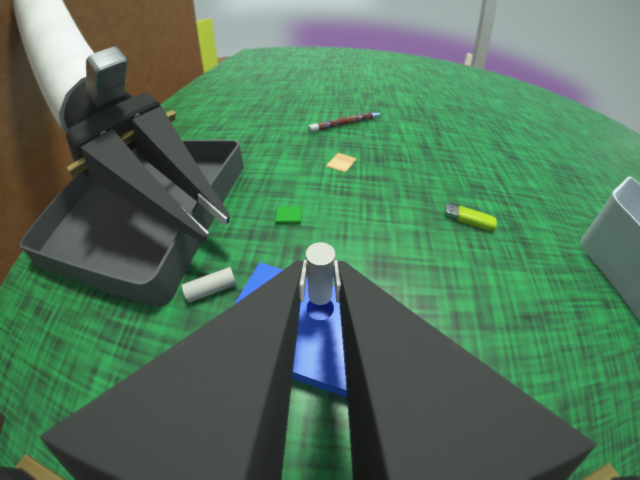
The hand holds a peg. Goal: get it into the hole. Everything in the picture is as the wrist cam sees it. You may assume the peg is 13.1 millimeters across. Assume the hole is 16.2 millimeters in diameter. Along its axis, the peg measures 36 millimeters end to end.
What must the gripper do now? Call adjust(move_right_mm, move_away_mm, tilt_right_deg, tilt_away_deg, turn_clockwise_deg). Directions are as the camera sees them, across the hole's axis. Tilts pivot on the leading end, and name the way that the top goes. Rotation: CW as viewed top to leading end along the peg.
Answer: adjust(0.1, -1.2, 0, 0, 0)
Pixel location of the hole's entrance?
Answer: x=320, y=307
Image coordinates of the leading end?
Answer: x=320, y=294
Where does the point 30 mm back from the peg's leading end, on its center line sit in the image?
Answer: x=320, y=261
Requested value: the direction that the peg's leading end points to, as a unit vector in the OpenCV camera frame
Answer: [0.00, 0.66, 0.75]
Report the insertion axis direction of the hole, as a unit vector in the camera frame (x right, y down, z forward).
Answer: [0.00, 0.67, 0.74]
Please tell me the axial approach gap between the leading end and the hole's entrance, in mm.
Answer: 13.0 mm
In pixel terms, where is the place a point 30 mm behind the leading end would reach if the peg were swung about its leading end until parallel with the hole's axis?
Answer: x=320, y=260
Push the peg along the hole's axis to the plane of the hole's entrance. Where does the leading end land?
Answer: x=320, y=306
